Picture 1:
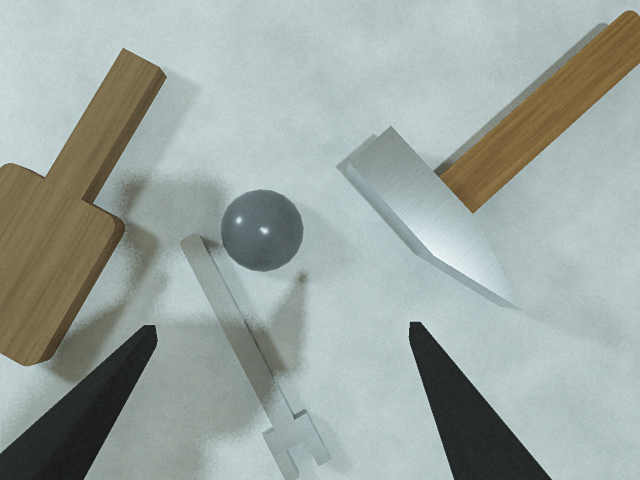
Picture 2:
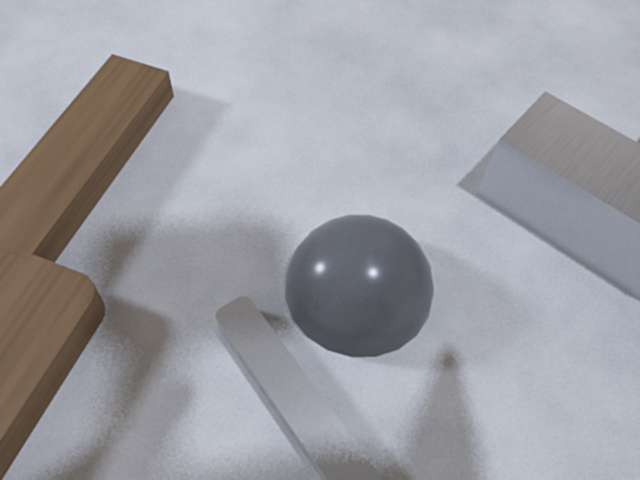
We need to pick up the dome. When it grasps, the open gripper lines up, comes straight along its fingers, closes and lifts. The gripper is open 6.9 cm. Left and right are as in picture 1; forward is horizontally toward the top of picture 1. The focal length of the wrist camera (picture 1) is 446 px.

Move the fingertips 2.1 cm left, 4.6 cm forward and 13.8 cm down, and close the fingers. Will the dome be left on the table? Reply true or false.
true

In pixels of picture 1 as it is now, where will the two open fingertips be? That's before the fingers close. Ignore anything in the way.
(207, 224) and (324, 223)
